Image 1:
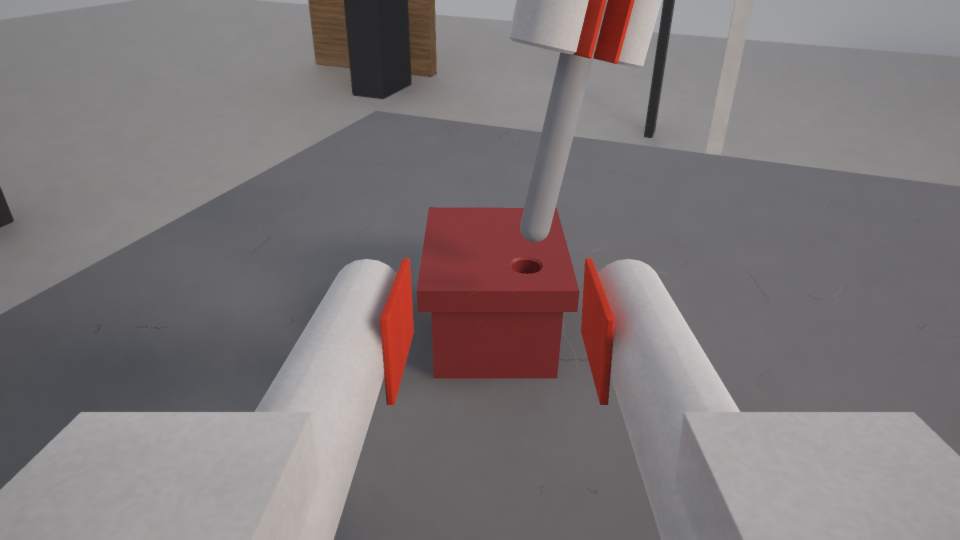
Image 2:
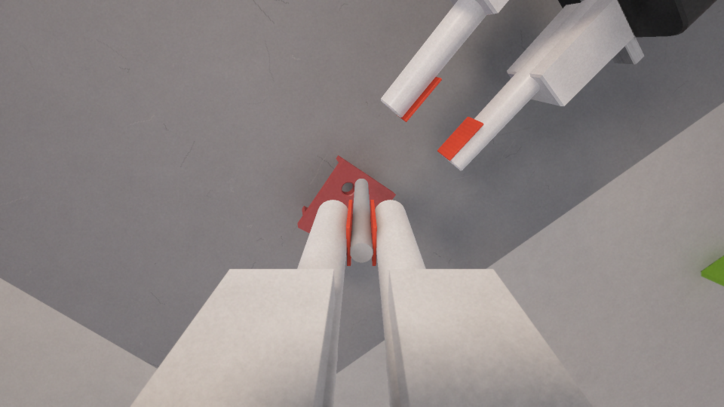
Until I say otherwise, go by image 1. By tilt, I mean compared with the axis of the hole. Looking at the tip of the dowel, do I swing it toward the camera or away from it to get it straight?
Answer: Away

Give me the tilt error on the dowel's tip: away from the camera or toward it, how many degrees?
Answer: Toward the camera, 9.7°

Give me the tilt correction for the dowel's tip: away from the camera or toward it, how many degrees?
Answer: Away from the camera, 9.7°

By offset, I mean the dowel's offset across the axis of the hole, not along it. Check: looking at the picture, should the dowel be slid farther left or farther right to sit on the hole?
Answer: Farther left

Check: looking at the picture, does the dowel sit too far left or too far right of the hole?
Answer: Too far right

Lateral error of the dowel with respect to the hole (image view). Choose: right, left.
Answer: Right

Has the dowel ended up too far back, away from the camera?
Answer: No

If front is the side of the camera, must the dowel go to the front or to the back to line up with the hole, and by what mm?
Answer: To the back, 9 mm.

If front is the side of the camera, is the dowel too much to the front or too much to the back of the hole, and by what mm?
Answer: Too much to the front, 9 mm.

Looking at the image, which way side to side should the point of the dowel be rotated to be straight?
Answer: Right
